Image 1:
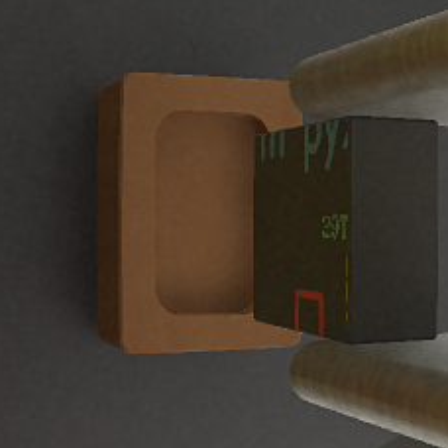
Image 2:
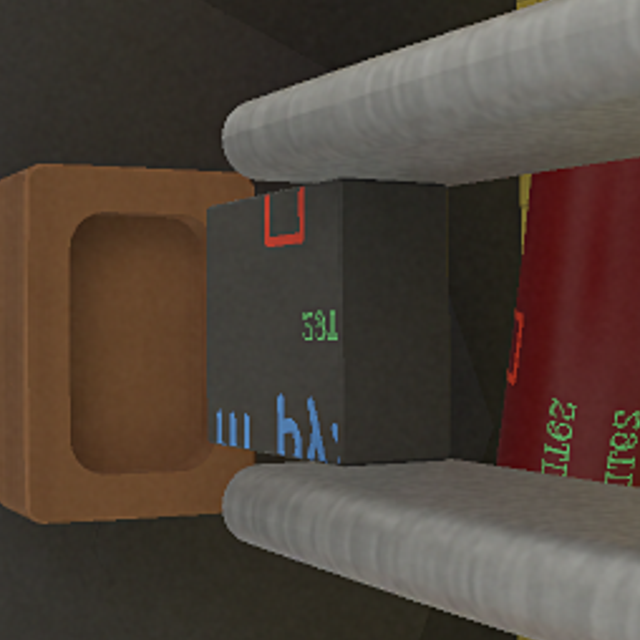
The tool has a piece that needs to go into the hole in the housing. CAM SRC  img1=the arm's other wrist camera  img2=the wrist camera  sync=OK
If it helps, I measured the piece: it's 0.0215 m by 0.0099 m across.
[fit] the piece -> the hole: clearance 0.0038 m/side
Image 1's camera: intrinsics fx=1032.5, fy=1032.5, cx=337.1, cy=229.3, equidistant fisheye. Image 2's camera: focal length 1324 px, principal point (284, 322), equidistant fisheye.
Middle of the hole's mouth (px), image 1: (213, 213)
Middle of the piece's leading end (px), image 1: (292, 227)
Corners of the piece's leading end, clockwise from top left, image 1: (253, 134), (331, 137), (330, 318), (252, 321)
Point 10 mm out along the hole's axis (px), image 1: (238, 212)
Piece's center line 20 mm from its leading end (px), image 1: (372, 229)
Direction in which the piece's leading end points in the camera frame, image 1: [-0.44, -0.01, 0.90]
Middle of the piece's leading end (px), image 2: (255, 324)
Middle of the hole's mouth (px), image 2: (144, 343)
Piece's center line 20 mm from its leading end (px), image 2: (365, 322)
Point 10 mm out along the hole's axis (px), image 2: (178, 344)
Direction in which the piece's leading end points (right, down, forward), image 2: [-0.45, 0.01, 0.89]
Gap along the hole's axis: 28.2 mm
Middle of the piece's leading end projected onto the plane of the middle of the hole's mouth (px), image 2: (146, 325)
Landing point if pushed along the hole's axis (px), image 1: (212, 227)
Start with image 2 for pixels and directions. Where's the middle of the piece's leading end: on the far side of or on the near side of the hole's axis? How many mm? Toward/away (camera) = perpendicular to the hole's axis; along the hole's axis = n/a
Far side, 0.2 mm
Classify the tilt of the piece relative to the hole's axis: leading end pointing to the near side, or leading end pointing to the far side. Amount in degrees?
0 degrees
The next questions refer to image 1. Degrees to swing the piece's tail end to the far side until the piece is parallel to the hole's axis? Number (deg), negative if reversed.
0
